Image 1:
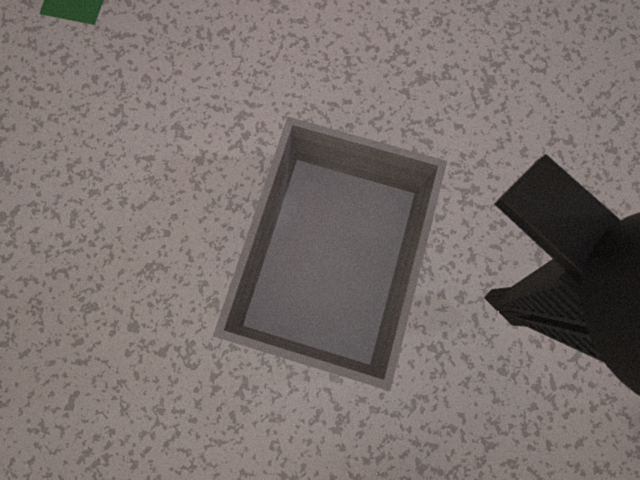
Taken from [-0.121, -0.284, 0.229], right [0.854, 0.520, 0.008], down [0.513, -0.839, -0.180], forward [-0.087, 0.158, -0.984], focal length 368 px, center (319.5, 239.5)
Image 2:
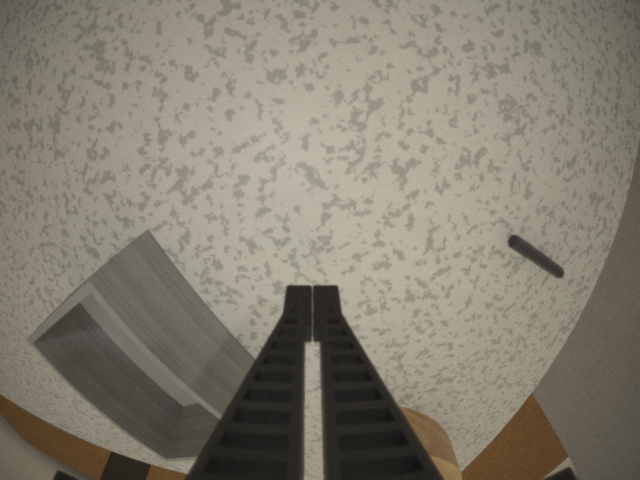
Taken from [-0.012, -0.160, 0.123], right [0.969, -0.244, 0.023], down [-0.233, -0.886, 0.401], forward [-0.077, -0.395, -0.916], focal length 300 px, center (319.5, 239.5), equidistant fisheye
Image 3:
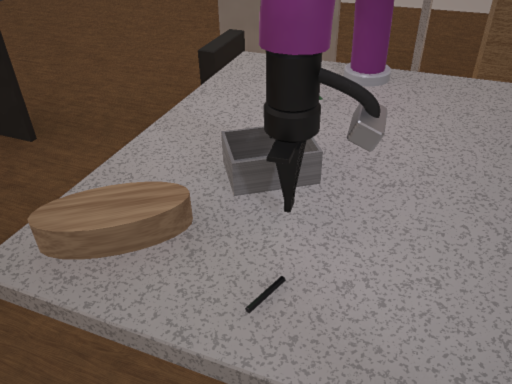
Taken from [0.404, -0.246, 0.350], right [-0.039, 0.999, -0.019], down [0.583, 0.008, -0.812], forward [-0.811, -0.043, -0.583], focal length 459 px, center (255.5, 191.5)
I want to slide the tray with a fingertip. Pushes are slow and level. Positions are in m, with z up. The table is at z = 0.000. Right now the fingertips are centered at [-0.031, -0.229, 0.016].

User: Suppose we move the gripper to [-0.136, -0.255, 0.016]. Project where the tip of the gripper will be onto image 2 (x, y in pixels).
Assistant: [149, 360]

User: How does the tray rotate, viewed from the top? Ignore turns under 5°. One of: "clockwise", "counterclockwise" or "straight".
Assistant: straight
